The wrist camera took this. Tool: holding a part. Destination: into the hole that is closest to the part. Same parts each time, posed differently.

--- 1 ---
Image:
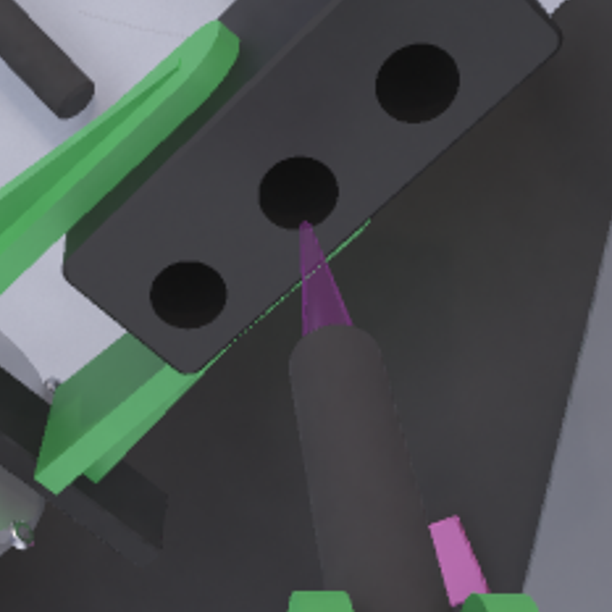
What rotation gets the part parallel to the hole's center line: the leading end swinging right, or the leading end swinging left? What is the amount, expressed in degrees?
0°
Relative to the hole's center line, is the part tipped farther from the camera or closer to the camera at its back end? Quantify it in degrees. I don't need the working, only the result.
0°
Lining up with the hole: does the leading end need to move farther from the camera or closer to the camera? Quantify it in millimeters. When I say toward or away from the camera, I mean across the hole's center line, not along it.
0.0 mm
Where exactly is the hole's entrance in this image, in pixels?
(298, 193)
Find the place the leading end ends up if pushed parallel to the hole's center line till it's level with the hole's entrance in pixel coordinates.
(298, 193)
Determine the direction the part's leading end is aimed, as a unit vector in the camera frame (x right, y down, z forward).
[0.01, -0.50, 0.87]

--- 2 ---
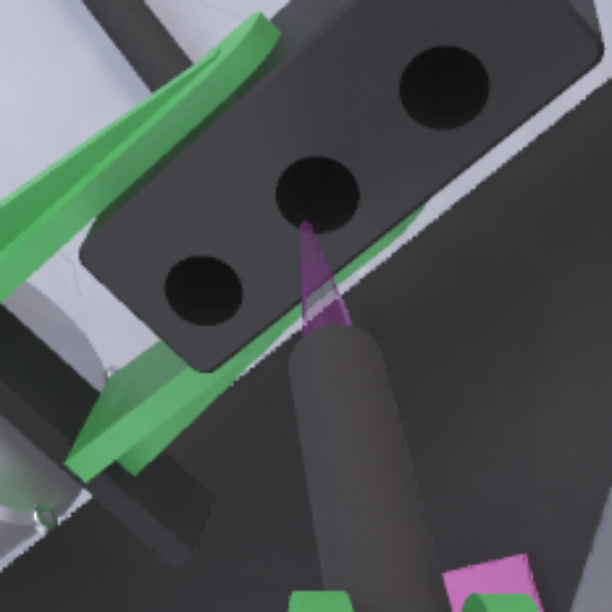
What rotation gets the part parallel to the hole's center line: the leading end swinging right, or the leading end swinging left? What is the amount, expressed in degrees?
right, 11°
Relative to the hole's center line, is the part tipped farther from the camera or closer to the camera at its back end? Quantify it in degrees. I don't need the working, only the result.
closer, 2°
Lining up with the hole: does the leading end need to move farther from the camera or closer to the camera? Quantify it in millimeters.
closer, 3.3 mm
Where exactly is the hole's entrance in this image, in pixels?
(317, 195)
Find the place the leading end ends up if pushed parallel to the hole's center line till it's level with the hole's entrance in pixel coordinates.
(307, 216)
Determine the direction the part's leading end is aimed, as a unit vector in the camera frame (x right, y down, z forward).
[0.01, -0.50, 0.87]

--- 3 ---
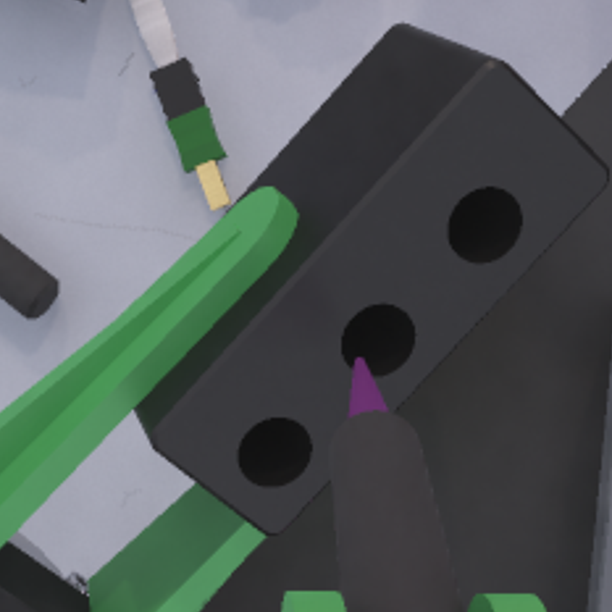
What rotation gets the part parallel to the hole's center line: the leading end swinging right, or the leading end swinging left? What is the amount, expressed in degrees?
left, 16°
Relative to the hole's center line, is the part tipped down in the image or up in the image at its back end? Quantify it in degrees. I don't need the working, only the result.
up, 4°
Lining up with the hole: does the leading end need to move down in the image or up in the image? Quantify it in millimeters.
up, 0.3 mm
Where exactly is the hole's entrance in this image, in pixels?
(378, 340)
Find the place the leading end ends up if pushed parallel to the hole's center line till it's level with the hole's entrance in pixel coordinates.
(343, 344)
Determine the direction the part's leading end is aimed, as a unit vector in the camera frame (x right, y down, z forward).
[0.10, -0.28, 0.95]

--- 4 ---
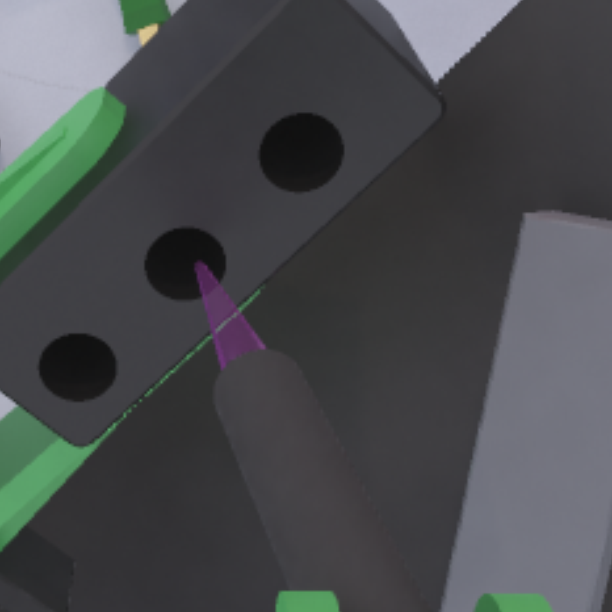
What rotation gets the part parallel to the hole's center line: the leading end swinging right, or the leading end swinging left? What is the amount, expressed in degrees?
right, 7°
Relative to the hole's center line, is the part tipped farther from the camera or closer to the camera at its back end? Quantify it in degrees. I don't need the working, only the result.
closer, 2°
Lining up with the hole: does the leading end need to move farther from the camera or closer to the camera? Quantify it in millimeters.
farther, 1.0 mm
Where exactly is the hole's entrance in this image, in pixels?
(185, 264)
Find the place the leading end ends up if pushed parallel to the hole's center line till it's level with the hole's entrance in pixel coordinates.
(198, 256)
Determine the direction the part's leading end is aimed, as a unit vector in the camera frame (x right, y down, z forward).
[-0.14, -0.44, 0.89]
